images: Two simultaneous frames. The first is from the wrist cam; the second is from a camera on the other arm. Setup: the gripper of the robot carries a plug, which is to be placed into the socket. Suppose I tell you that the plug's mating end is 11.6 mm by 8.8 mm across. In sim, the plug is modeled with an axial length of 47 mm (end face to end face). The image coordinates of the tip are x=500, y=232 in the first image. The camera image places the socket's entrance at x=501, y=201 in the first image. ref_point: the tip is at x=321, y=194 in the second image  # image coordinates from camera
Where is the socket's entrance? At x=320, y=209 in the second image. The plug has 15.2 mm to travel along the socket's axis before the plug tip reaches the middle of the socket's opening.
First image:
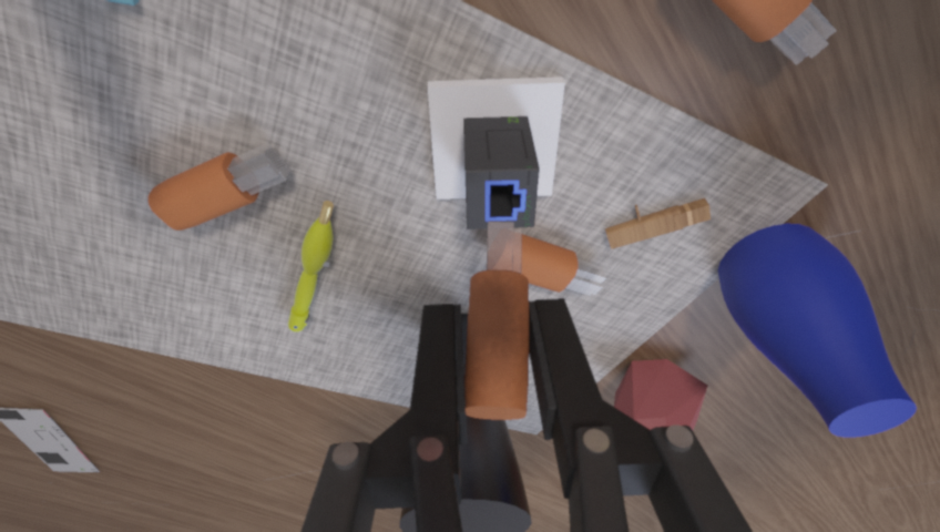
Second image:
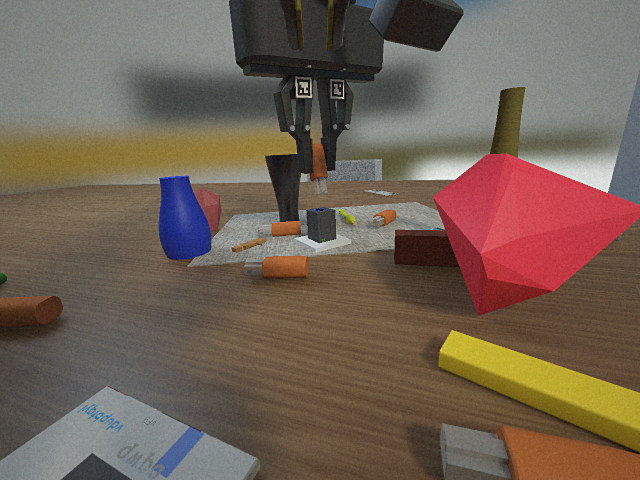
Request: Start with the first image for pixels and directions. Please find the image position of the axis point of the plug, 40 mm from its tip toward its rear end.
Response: x=496, y=381
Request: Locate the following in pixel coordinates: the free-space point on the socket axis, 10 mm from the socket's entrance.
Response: x=504, y=223
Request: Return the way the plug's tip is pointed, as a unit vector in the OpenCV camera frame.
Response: [0.06, -0.90, 0.44]
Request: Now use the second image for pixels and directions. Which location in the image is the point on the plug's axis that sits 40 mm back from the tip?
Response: x=315, y=154
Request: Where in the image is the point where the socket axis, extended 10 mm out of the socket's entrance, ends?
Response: x=320, y=199
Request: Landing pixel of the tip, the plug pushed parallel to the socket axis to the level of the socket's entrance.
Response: x=322, y=209
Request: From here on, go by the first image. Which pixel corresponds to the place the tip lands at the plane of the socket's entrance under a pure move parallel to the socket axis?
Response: x=497, y=198
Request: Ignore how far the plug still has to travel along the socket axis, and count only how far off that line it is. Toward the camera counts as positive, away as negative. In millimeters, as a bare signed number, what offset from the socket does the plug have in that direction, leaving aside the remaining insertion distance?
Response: 1.3
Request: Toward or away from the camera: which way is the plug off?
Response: Toward the camera
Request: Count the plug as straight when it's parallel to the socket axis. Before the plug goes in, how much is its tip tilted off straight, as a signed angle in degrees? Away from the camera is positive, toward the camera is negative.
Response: -19°
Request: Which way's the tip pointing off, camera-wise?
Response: Toward the camera.
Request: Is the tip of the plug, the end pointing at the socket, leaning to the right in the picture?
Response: Yes
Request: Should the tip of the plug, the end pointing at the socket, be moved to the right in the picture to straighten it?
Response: No
